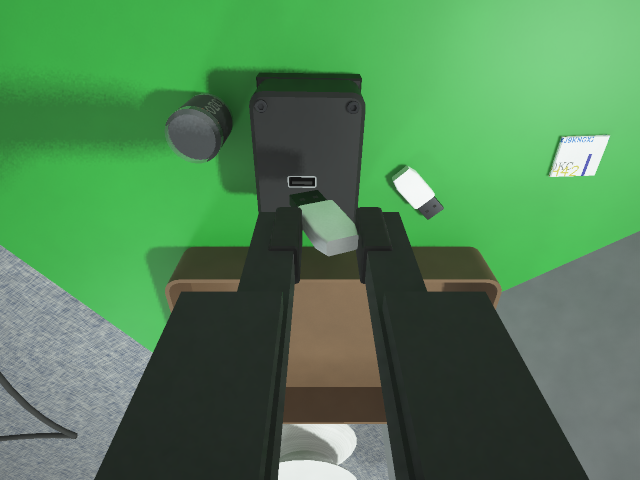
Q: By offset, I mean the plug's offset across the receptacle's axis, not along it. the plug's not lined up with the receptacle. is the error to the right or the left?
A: to the right

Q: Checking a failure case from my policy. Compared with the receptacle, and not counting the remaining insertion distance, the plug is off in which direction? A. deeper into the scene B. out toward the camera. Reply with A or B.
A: B

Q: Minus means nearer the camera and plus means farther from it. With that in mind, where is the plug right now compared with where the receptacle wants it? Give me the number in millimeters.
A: -7.8 mm

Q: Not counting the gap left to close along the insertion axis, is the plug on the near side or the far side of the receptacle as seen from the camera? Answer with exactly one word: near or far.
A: near

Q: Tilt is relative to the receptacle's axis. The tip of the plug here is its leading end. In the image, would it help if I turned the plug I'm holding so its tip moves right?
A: Yes
